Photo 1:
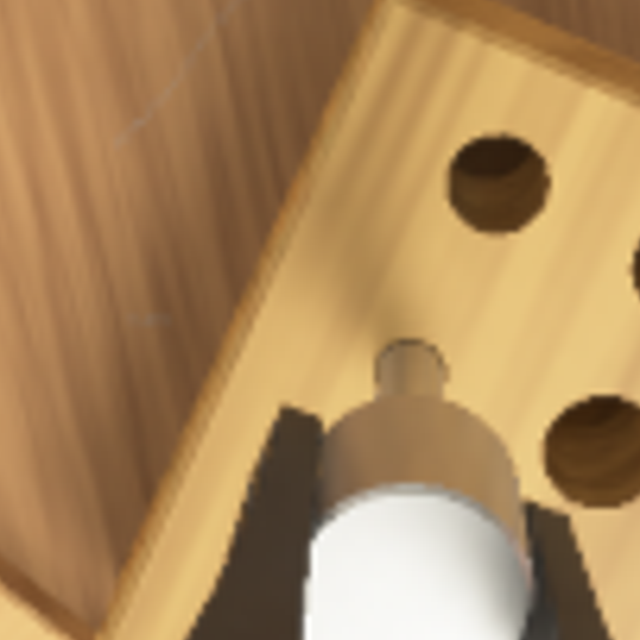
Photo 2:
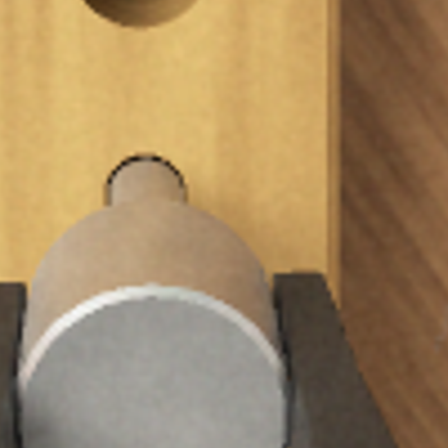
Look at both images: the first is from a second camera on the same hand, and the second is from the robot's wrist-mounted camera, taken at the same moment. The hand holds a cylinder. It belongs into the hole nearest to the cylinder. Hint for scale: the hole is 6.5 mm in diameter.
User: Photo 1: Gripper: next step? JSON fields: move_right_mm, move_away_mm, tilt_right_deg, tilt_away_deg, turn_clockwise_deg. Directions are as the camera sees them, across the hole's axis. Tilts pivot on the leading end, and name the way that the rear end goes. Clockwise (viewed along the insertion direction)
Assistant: {"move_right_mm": 0.0, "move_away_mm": 0.1, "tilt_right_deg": 0, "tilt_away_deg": 0, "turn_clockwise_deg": 0}
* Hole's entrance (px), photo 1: [409, 373]
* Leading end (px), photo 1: [409, 372]
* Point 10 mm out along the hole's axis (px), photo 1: [409, 412]
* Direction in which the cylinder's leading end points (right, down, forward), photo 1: [-0.01, -0.24, 0.97]
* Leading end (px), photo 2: [146, 195]
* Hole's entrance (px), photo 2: [145, 194]
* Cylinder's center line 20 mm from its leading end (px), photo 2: [148, 277]
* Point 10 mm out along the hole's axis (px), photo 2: [146, 232]
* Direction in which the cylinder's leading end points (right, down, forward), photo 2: [-0.02, -0.19, 0.98]
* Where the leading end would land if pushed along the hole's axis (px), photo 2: [146, 195]
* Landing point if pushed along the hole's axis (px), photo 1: [409, 372]
